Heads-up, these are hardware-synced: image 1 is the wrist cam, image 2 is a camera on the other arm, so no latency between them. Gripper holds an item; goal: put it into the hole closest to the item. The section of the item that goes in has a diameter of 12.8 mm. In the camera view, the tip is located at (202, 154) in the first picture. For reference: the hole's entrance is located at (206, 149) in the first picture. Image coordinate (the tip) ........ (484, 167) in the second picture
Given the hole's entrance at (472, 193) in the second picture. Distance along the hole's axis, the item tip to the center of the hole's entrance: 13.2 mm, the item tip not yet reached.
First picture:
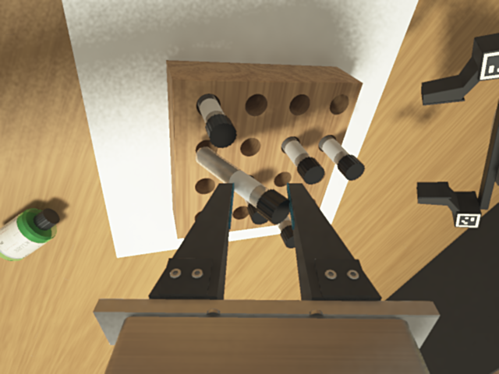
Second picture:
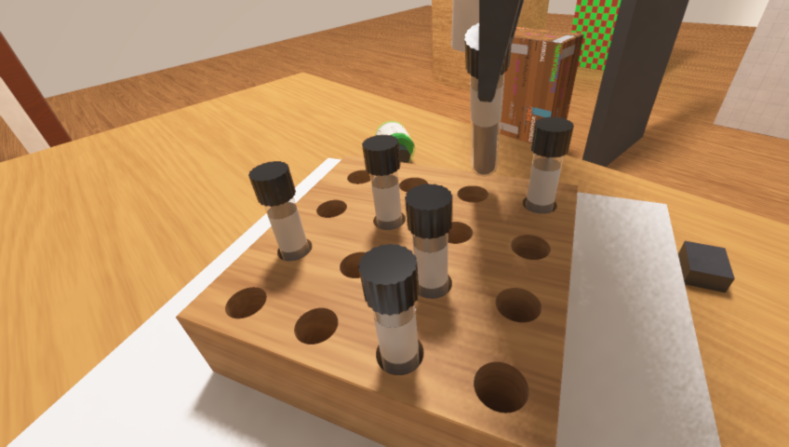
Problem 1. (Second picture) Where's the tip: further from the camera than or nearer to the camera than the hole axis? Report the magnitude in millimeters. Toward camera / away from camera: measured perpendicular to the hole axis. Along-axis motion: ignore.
Further, 4.6 mm
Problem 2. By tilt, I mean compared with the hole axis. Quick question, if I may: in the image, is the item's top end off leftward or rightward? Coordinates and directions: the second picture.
It is off 2° leftward.
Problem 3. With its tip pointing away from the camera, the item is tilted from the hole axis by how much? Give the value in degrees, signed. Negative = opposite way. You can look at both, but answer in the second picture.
24
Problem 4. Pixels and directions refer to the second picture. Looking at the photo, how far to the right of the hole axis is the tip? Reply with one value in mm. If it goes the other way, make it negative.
5.1
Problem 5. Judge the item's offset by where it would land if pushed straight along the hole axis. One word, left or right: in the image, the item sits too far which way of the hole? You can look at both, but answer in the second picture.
right
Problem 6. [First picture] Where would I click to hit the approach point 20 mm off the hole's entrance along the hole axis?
(212, 164)
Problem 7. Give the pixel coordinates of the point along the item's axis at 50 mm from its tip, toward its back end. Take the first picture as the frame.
(251, 190)
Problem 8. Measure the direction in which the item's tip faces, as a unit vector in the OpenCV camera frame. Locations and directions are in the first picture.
[-0.66, -0.47, 0.59]
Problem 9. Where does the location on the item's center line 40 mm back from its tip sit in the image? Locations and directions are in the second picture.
(486, 110)
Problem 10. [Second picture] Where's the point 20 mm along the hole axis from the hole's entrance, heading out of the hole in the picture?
(474, 160)
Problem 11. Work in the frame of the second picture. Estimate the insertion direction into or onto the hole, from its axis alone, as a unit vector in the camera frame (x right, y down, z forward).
[0.08, 0.79, 0.61]
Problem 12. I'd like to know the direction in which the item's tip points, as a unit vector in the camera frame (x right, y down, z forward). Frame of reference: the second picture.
[0.18, 0.48, 0.86]
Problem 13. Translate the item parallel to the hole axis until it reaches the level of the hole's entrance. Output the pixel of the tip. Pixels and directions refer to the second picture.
(482, 189)
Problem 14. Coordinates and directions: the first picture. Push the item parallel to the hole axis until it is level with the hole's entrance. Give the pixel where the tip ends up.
(199, 145)
